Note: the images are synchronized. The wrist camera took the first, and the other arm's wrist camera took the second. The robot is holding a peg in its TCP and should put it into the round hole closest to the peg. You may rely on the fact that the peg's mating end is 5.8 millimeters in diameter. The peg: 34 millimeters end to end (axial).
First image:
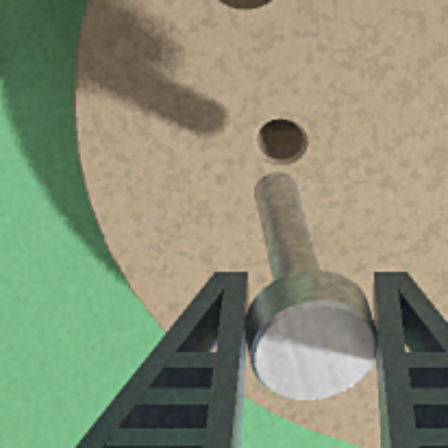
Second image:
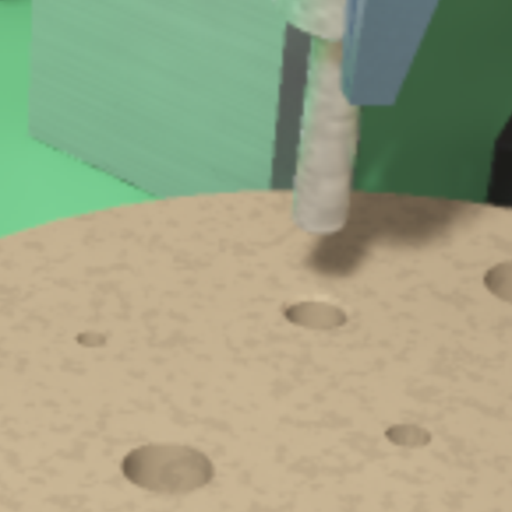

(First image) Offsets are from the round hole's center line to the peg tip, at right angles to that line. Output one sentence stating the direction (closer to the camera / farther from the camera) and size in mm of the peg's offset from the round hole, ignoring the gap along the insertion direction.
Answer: The peg is 0.8 mm farther from the camera.

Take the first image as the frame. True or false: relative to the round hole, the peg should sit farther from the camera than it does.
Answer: False

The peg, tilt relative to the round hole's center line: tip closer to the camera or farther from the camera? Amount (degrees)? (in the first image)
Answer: Closer, 1°

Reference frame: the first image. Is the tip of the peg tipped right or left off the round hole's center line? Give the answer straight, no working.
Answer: Left

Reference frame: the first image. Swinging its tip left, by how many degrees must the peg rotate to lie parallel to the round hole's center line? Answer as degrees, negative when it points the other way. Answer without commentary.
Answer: -9

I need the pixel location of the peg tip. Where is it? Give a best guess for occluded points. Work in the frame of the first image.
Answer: (275, 188)

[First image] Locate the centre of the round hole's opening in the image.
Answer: (280, 141)

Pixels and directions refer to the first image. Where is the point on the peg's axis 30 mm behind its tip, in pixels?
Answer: (310, 334)

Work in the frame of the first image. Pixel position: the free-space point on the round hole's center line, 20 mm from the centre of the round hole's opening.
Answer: (277, 223)

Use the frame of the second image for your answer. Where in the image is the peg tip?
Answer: (318, 222)

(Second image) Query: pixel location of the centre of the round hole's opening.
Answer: (316, 311)

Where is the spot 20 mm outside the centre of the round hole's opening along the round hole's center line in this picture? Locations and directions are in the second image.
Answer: (335, 144)

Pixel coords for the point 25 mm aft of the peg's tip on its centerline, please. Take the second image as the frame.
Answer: (343, 21)

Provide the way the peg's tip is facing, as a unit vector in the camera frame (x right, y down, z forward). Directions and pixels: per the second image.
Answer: [0.02, 0.72, 0.69]

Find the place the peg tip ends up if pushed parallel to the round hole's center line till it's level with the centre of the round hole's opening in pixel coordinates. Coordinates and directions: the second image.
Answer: (308, 309)

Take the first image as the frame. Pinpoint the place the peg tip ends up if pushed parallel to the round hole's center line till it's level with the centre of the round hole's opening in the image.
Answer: (276, 146)

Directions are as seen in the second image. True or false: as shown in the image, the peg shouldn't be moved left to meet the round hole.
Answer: True

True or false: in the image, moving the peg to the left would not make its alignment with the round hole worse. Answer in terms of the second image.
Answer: False
